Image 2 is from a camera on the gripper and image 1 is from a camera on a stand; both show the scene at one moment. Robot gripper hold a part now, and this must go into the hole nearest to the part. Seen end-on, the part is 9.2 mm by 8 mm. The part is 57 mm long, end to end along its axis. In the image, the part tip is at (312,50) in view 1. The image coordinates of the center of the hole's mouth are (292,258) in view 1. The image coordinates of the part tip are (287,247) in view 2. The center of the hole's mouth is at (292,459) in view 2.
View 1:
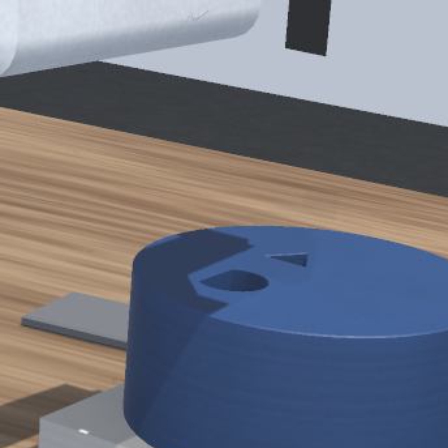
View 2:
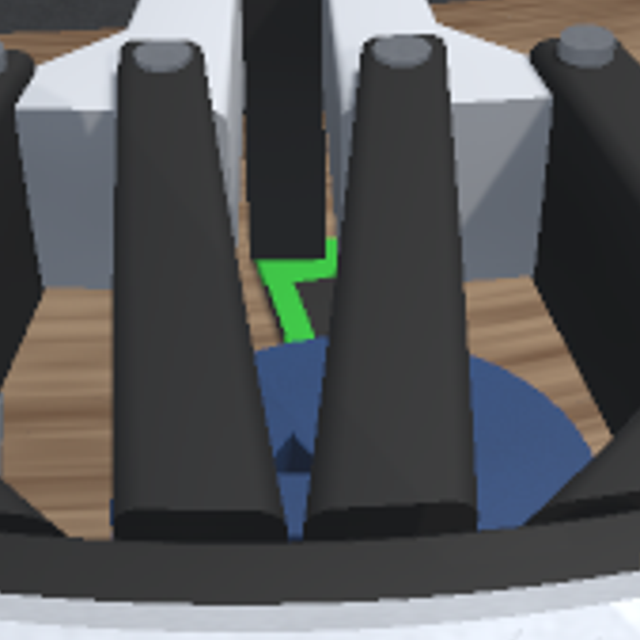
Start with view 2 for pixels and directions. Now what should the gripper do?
It's lined up and straight, so slide it straight in.
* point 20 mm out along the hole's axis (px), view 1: (302,159)
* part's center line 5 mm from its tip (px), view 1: (315,24)
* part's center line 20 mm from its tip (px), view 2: (283,113)
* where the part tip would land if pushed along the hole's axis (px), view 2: (292,459)
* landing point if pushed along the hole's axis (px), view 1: (292,258)
